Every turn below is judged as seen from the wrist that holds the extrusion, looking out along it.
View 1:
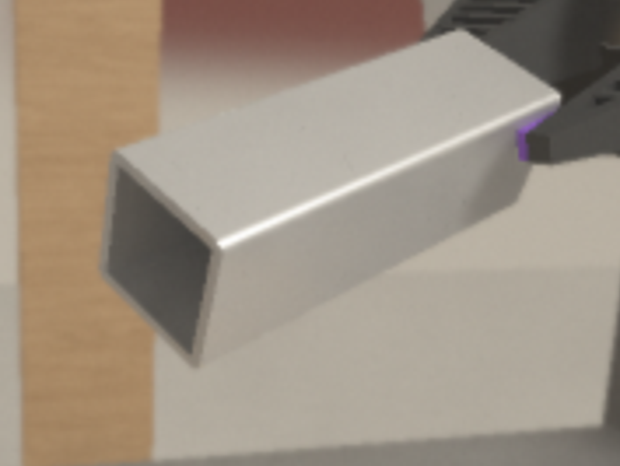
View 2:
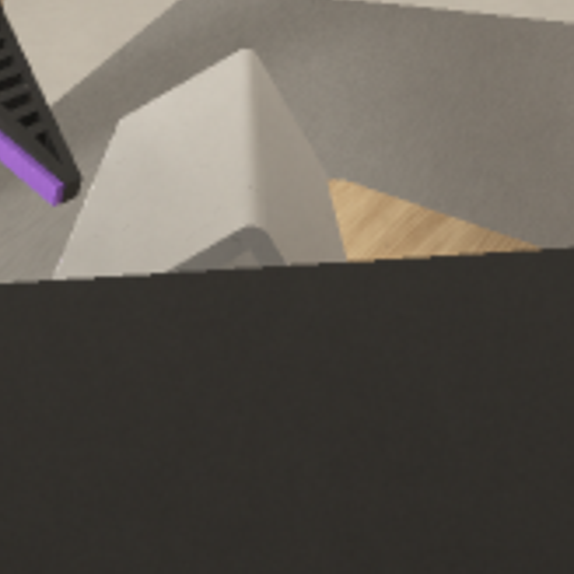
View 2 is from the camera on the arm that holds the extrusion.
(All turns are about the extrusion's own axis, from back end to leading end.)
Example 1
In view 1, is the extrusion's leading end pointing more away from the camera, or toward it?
Toward
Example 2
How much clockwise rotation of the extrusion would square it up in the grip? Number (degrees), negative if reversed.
+27
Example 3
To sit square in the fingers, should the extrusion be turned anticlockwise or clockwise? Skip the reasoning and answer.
Clockwise
